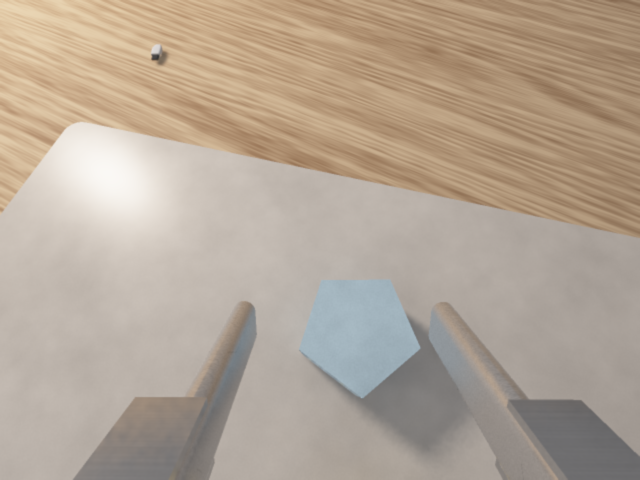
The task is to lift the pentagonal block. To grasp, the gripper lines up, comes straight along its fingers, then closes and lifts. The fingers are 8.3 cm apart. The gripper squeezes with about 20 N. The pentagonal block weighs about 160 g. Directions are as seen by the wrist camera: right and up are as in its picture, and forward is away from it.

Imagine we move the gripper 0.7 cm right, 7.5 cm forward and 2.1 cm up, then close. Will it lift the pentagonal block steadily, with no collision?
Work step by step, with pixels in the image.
Open fingertips: (286, 265) and (401, 265)
Their height above the table: 4.3 cm
Way in: clear.
The fingers overlap it by 1.1 cm from their tips.
They meet a corner or a slope.
That's too steep for friction to hold.
Answer: No
